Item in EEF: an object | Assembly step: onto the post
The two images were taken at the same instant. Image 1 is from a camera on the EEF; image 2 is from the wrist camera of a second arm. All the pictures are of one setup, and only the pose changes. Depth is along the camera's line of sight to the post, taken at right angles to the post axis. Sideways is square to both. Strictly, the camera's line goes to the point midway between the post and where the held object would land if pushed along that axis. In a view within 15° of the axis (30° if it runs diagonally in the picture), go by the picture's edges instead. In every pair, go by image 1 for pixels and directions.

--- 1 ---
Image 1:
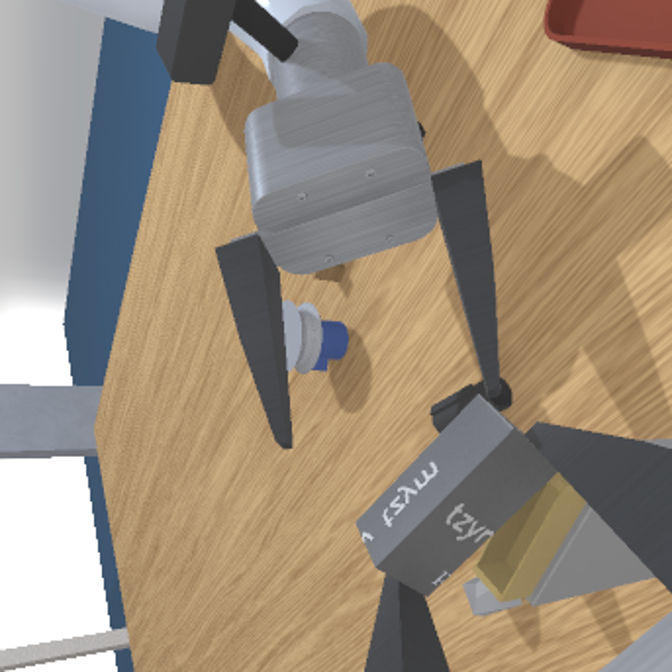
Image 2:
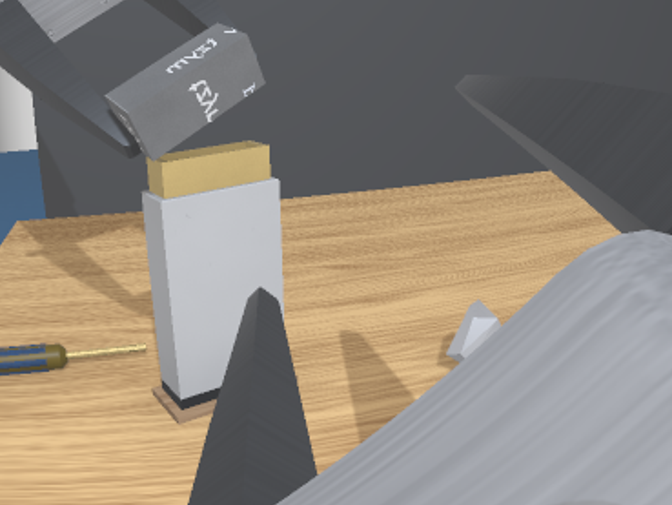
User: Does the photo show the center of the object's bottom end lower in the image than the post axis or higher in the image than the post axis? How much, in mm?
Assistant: higher, 7 mm
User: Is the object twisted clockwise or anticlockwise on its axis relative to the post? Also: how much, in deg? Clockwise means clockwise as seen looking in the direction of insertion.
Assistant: 0 degrees
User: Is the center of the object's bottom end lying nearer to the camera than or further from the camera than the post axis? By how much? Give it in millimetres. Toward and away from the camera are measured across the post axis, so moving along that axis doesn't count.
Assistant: nearer, 1 mm

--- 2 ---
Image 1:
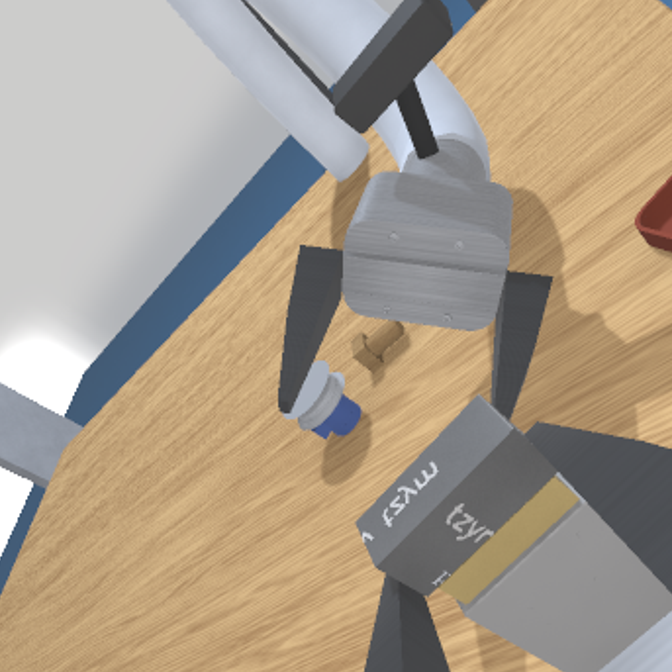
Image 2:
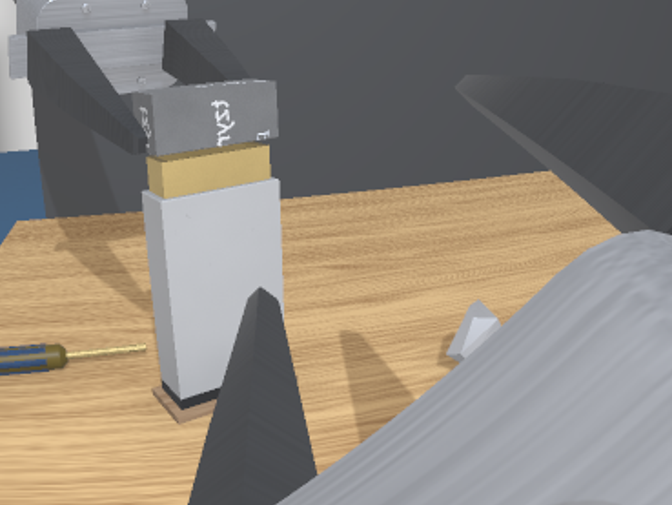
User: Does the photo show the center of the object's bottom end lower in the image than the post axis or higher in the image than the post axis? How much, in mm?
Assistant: 0 mm
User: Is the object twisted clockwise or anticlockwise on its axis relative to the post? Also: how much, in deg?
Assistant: 0 degrees
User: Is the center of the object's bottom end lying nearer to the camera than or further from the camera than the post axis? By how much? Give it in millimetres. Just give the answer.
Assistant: 0 mm

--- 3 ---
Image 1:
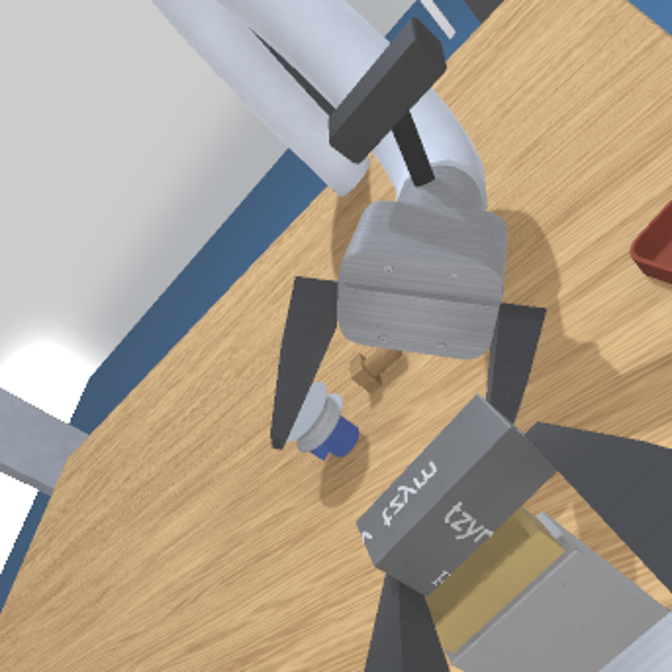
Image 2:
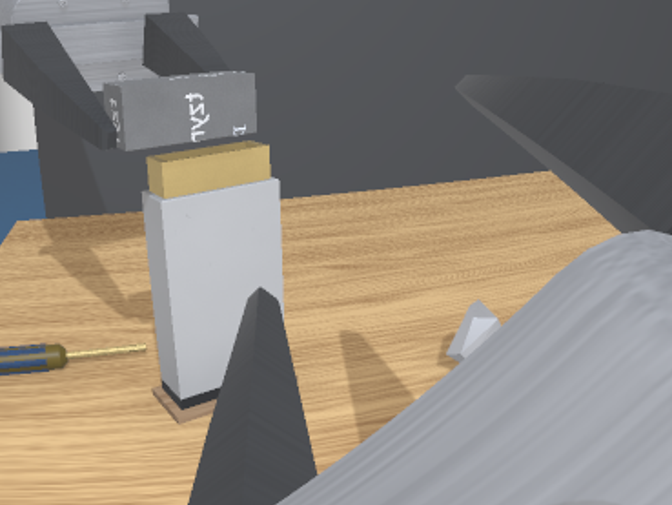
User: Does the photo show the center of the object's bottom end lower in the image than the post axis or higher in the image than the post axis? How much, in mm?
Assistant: higher, 15 mm
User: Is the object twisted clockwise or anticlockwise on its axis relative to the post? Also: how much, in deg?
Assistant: 0 degrees
